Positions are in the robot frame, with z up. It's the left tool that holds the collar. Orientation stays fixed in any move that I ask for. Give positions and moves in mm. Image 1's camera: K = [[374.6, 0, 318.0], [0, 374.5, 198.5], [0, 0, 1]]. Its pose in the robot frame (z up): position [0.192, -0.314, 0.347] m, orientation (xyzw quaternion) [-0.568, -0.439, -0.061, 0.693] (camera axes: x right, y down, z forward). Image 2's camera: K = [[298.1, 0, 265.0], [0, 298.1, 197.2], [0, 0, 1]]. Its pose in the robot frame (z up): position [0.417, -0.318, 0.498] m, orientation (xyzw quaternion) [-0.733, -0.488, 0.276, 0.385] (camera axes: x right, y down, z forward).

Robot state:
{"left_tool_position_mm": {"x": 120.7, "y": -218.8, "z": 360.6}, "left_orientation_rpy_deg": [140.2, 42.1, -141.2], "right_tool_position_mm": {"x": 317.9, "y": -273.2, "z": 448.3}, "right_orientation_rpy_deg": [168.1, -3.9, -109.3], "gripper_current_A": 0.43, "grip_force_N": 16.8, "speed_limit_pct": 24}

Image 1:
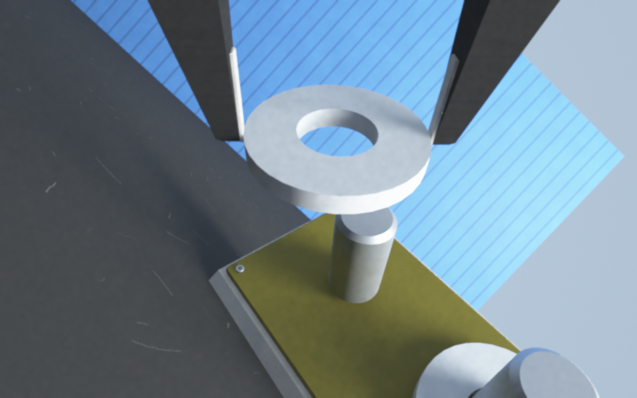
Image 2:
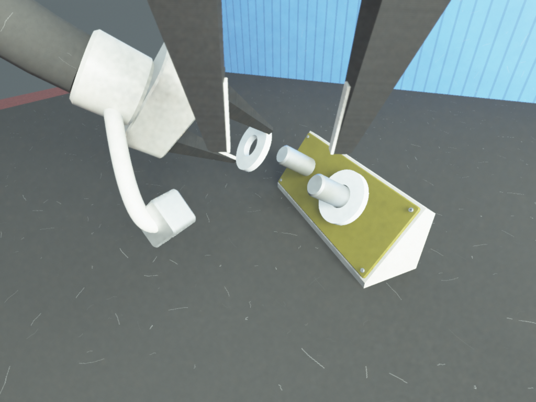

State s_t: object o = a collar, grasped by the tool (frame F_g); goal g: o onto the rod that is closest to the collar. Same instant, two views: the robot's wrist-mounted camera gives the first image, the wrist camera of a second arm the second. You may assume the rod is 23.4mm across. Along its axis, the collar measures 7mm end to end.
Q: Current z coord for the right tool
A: 448.3
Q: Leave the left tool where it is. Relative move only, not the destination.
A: {"x": 0.0, "y": 0.0, "z": 0.0}
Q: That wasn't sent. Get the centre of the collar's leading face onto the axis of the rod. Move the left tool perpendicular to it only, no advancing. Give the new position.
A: {"x": 131.9, "y": -213.8, "z": 367.8}
